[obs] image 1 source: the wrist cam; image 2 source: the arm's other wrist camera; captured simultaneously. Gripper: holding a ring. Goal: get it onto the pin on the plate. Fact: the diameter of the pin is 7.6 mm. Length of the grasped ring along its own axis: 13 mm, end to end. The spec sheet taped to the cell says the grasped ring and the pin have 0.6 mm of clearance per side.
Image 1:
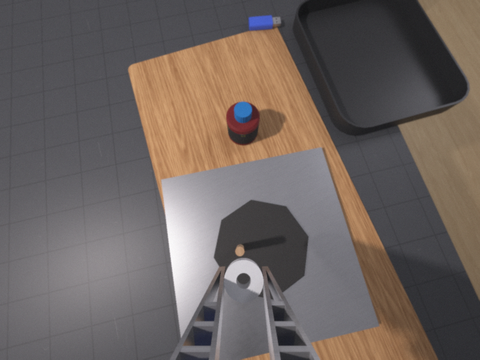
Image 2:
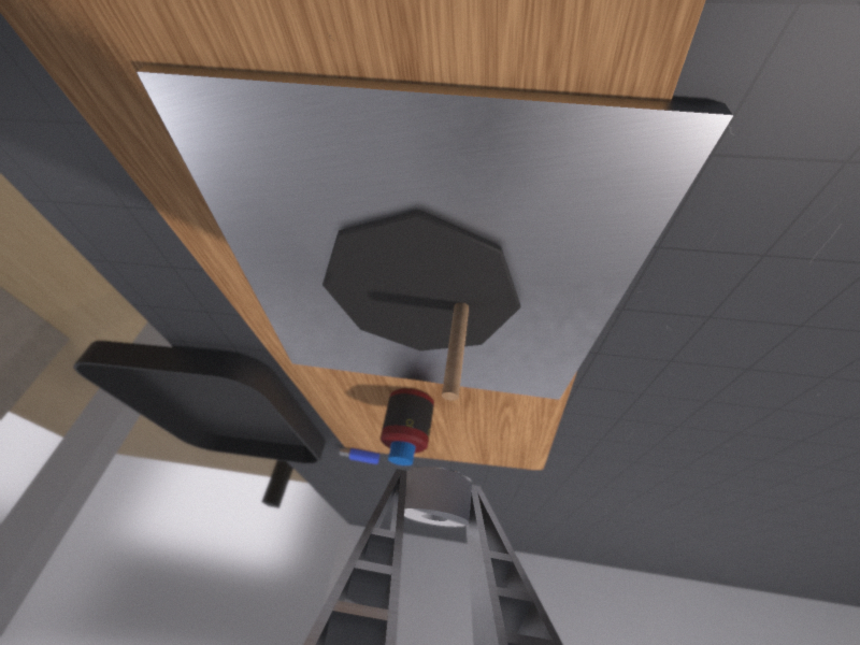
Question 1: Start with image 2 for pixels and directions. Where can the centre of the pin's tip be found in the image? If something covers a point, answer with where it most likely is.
[450, 396]

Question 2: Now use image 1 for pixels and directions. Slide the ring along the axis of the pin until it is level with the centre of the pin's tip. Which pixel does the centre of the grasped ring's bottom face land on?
[243, 268]

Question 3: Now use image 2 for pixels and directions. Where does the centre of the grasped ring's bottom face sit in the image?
[439, 477]

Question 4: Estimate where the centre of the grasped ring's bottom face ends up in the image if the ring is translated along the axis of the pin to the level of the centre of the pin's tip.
[451, 381]

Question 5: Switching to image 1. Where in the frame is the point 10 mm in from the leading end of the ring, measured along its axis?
[243, 279]

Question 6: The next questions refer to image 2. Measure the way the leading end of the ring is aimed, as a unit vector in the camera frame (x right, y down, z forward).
[0.15, -0.79, 0.59]

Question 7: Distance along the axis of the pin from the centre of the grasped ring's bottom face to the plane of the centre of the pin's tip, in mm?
38.6 mm

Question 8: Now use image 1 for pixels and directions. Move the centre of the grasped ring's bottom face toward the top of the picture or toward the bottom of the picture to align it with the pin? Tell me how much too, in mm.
13.1 mm up

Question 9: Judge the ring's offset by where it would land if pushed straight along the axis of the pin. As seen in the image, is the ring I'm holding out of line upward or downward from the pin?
downward

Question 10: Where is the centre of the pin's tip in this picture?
[239, 251]

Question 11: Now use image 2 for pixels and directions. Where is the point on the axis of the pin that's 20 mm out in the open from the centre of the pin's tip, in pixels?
[444, 440]

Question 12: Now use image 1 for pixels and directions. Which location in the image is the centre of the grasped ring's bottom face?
[243, 276]

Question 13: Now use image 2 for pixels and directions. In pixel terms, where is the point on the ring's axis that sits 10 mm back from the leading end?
[435, 507]

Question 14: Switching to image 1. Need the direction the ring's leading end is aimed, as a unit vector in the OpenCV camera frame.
[0.01, 0.24, 0.97]

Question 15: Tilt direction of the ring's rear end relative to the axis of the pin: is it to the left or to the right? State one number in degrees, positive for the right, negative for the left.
0

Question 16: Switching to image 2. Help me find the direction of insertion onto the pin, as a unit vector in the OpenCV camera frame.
[0.15, -0.79, 0.59]

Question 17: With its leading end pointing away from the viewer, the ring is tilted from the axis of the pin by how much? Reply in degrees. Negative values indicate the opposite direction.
0
